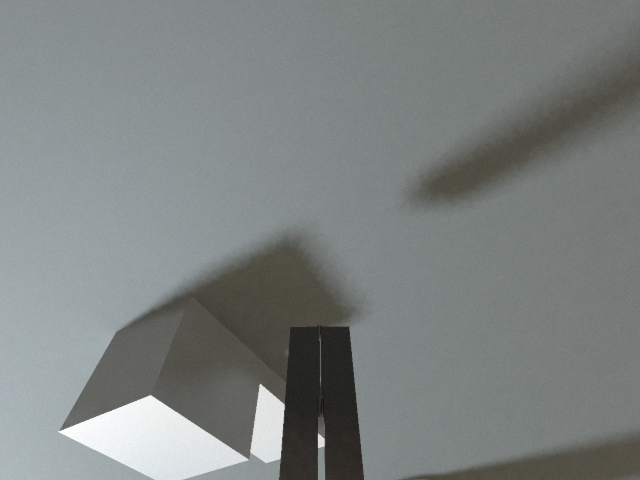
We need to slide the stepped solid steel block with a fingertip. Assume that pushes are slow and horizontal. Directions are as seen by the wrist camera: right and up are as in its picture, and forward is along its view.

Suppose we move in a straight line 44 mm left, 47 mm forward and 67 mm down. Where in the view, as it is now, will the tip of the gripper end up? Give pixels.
[227, 449]

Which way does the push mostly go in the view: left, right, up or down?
down

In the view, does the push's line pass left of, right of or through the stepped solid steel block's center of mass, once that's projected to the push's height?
Right of it

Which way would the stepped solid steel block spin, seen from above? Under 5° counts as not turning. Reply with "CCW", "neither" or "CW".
CW

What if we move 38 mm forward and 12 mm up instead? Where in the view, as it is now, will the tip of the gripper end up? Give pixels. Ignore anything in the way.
[319, 286]

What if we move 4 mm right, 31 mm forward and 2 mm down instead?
[329, 320]

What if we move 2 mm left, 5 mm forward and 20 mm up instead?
[315, 276]

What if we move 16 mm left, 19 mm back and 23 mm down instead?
[265, 428]
